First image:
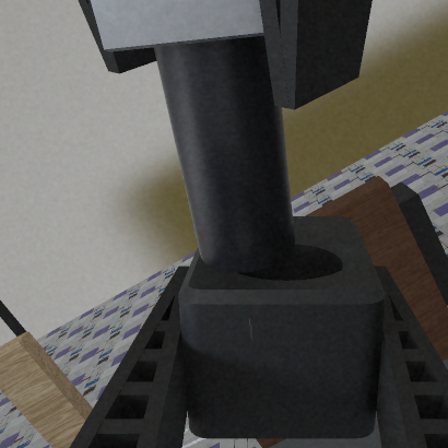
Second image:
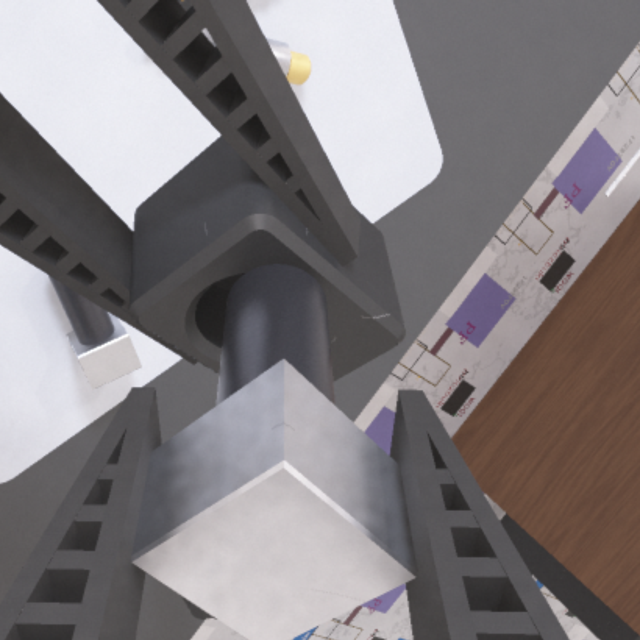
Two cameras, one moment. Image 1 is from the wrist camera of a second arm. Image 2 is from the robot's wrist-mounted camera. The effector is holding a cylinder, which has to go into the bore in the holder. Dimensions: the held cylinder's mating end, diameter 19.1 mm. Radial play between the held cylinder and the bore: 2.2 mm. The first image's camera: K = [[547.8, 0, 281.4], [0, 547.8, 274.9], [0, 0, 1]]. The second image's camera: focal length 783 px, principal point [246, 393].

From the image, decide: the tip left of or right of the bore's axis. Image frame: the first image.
Left

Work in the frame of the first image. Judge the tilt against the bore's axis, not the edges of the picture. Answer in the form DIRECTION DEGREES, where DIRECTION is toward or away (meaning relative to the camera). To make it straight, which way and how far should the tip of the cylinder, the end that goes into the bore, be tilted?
toward 13

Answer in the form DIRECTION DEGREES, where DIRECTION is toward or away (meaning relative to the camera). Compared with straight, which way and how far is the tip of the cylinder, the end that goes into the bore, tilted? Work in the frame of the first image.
away 13

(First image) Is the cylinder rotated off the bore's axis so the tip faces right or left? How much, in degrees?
Right, 6 degrees

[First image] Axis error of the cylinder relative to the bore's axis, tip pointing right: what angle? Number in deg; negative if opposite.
6

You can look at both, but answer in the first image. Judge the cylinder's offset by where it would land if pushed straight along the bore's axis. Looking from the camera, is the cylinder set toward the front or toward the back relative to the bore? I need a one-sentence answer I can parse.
It is set toward the front.

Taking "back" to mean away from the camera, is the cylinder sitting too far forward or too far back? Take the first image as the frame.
too far forward
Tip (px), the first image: [247, 244]
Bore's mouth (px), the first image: [285, 253]
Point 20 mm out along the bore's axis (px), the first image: [286, 155]
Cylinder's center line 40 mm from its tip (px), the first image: [213, 30]
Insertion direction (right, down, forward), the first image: [0.00, 0.92, 0.39]
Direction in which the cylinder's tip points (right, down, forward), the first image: [0.10, 0.80, 0.59]
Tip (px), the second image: [276, 308]
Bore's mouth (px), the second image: [254, 322]
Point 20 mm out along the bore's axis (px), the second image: [260, 403]
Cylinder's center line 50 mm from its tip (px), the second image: [274, 502]
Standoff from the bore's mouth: 3 mm
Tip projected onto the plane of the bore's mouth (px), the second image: [275, 297]
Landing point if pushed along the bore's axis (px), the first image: [247, 258]

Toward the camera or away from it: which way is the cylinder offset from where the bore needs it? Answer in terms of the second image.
Toward

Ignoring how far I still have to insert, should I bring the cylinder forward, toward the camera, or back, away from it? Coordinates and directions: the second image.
I should bring it back.
